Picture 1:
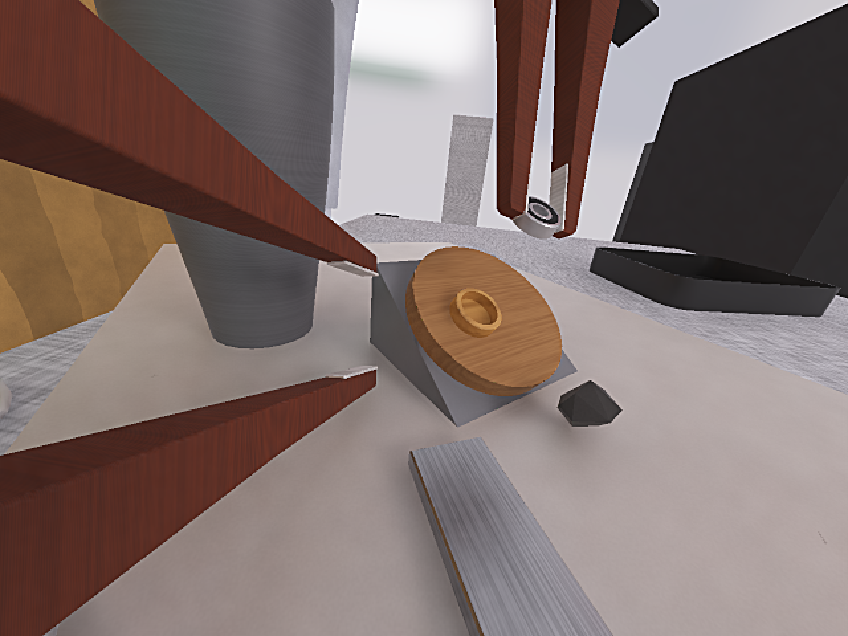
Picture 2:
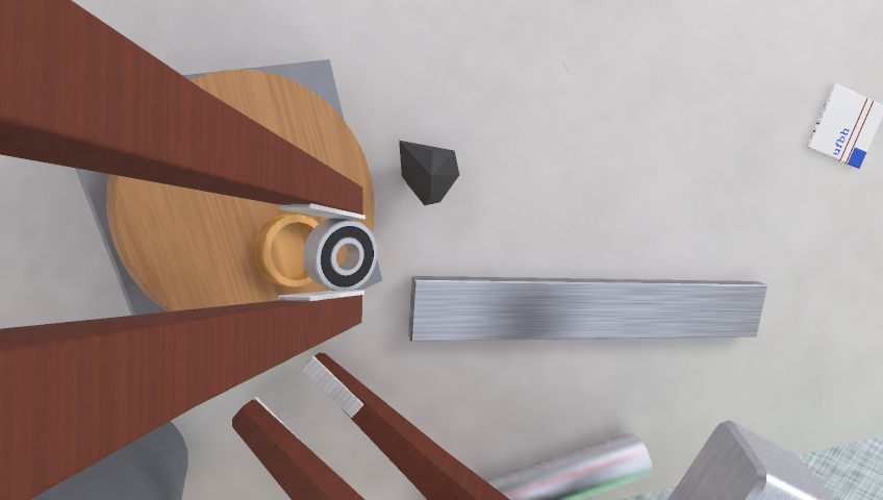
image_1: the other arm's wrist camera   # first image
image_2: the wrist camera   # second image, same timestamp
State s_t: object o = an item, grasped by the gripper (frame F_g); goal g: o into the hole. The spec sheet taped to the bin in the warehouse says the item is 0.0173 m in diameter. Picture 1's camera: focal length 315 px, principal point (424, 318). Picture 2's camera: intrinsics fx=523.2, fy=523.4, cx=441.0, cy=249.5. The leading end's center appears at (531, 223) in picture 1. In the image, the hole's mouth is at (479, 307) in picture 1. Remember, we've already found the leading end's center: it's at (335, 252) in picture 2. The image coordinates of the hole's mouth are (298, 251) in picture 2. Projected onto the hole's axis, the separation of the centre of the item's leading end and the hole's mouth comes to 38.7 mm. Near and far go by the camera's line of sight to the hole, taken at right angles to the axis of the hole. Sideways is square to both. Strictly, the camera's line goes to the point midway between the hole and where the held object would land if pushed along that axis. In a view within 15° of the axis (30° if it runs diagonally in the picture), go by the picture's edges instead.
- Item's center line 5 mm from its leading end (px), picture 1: (539, 212)
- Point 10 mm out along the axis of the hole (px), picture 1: (492, 293)
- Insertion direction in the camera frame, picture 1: [-0.39, 0.57, 0.73]
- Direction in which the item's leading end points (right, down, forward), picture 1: [-0.31, 0.58, 0.76]
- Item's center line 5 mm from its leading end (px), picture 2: (346, 256)
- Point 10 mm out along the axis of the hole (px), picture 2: (314, 253)
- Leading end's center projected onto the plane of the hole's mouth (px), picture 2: (264, 243)
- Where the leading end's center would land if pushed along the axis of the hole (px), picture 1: (477, 289)

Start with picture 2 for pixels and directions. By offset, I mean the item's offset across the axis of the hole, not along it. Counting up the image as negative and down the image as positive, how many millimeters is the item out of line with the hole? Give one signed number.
-0.9 mm

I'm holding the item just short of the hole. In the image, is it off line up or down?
up

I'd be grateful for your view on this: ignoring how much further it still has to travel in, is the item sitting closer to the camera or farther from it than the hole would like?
closer

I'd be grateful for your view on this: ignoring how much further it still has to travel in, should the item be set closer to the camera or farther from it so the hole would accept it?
farther

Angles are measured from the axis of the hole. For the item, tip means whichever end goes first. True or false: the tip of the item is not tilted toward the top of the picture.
False

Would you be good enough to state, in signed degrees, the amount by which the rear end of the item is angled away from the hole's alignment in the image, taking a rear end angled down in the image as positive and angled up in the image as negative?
+5°

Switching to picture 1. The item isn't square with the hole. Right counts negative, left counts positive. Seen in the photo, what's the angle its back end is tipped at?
4°

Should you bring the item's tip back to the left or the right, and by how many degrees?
The left, 4°
